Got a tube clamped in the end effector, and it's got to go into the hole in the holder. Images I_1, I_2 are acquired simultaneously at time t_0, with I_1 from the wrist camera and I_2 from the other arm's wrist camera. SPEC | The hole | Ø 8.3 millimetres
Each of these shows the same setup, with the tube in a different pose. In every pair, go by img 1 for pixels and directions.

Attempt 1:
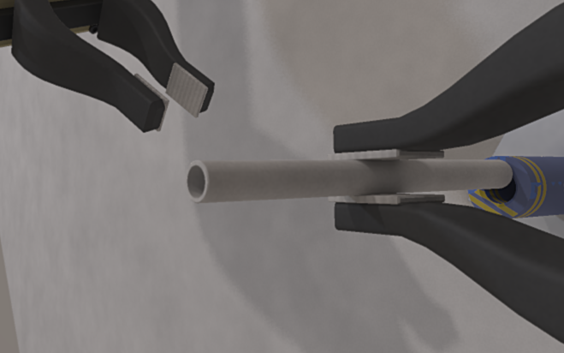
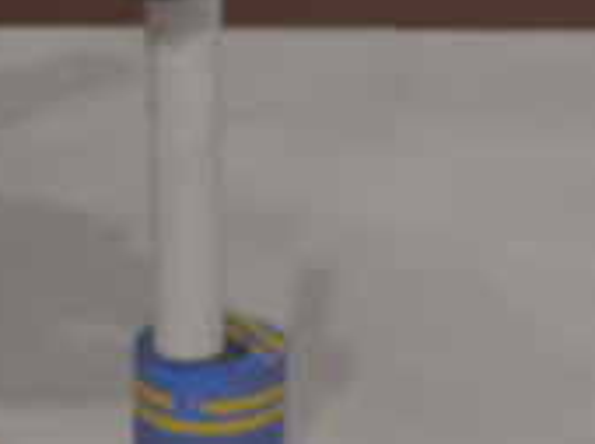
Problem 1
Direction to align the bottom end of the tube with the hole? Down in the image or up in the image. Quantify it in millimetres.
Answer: 3.5 mm down
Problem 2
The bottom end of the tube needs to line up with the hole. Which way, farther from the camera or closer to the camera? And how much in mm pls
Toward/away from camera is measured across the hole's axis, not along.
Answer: 0.6 mm farther
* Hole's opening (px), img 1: (497, 187)
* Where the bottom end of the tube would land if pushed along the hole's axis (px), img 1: (499, 174)
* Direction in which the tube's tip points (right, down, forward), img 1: [0.86, -0.02, 0.52]

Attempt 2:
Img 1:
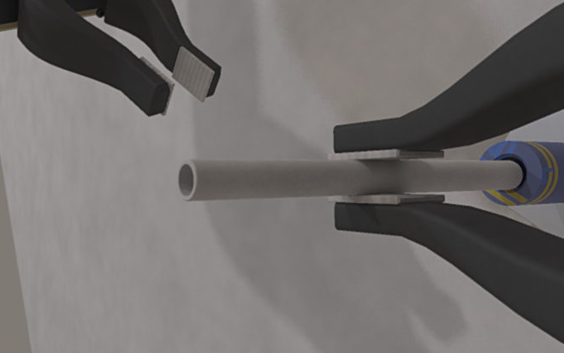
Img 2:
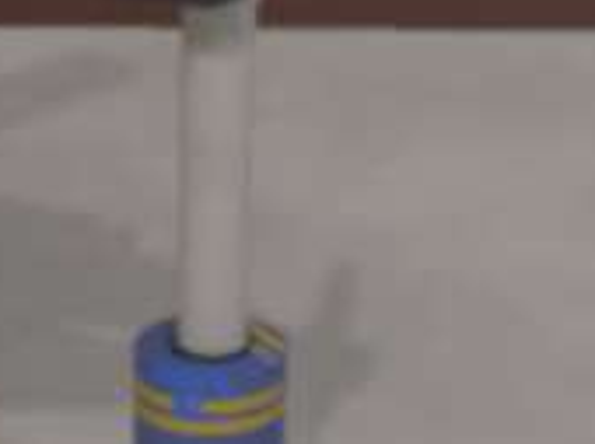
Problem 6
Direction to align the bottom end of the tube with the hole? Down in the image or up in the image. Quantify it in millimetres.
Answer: 0.4 mm up
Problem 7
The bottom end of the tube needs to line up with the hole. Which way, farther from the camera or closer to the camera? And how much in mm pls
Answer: 0.1 mm farther
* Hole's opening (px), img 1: (507, 173)
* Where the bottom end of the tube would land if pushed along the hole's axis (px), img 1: (508, 175)
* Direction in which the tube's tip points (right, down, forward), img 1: [0.88, -0.01, 0.47]
